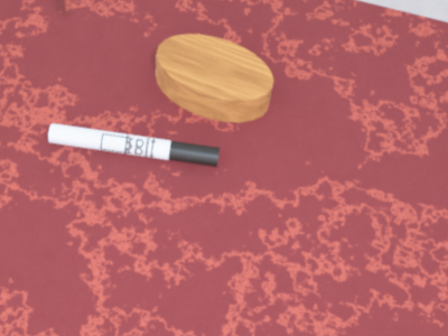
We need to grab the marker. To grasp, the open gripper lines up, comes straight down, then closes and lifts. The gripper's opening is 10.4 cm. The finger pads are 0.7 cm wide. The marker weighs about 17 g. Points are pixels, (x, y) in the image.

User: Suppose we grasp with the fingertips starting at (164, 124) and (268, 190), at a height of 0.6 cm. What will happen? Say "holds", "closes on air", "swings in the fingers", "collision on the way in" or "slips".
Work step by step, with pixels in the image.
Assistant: Way in: clear.
The fingers overlap it by 1.1 cm from their tips.
They meet a corner or a slope.
That's too steep for friction to hold.
Answer: slips
